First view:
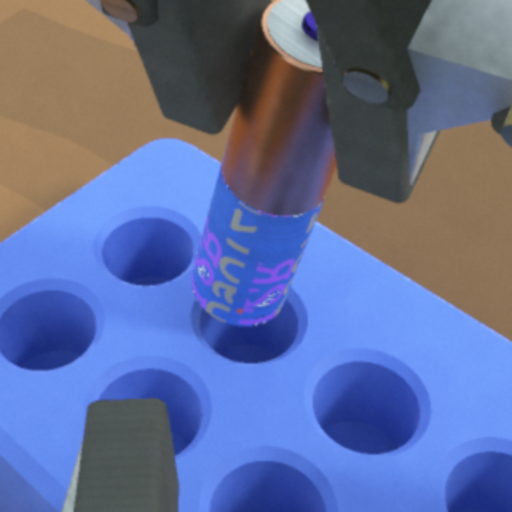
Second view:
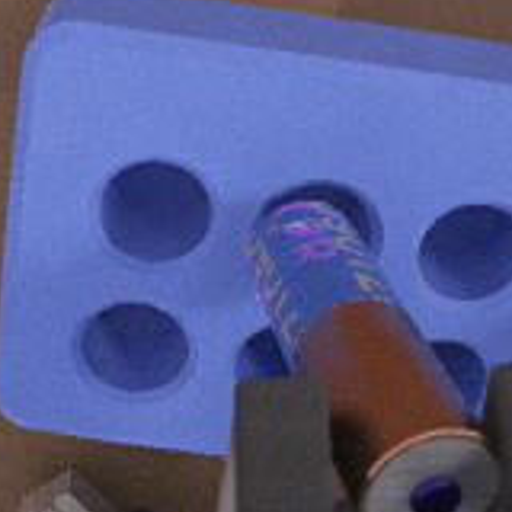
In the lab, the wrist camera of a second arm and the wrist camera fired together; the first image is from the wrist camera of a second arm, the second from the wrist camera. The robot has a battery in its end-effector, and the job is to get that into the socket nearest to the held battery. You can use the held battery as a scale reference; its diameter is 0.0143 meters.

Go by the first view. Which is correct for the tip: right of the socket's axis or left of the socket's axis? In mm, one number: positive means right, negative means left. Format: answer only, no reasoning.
-1.8
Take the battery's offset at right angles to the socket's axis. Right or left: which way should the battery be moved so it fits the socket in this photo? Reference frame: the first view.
right
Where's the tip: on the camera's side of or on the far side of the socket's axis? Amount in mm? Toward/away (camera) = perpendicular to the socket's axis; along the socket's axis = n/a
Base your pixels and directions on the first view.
far side, 1.9 mm
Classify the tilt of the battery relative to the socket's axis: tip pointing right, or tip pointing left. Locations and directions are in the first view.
left
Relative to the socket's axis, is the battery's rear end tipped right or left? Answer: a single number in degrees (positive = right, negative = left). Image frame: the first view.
+10
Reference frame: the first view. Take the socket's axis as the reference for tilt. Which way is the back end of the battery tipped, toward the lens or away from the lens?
Toward the lens
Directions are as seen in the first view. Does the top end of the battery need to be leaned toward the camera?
No
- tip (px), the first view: (238, 285)
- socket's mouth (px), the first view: (249, 316)
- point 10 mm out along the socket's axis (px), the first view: (251, 270)
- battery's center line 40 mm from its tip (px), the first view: (301, 92)
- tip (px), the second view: (300, 250)
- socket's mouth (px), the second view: (317, 239)
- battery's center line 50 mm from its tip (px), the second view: (433, 495)
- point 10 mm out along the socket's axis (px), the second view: (323, 277)
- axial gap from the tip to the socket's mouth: 4.5 mm
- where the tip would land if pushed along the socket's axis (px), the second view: (298, 234)
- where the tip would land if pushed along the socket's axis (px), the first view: (237, 305)
